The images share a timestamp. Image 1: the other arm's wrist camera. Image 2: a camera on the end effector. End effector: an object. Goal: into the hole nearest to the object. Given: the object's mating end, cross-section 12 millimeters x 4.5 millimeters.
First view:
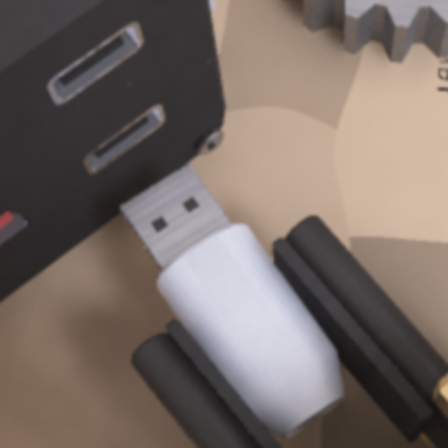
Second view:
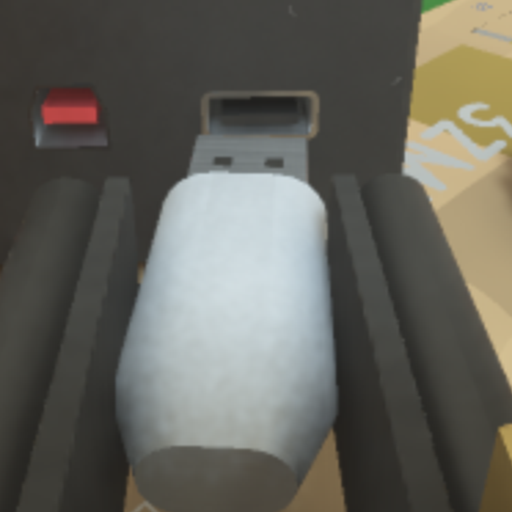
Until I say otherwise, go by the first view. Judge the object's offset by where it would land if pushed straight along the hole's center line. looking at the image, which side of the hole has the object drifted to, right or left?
left

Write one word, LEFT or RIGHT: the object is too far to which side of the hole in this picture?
LEFT

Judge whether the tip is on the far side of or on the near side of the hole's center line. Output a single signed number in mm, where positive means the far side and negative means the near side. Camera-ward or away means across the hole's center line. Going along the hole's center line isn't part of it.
-0.4

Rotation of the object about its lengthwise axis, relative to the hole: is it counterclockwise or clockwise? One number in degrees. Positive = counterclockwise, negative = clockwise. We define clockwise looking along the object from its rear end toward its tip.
0
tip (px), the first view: (155, 189)
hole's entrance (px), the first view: (125, 139)
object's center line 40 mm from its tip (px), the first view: (311, 412)
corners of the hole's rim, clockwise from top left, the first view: (87, 157), (156, 106), (161, 122), (93, 171)
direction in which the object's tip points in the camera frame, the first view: [-0.57, -0.79, 0.22]
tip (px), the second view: (251, 153)
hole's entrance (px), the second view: (260, 116)
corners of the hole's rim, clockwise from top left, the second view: (207, 97), (313, 96), (311, 134), (208, 135)
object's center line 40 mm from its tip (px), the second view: (216, 471)
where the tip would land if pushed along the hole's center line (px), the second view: (249, 114)
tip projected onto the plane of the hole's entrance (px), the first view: (117, 144)

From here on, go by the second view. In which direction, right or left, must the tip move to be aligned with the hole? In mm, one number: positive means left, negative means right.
-1.3

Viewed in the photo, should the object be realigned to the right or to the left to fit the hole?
Right
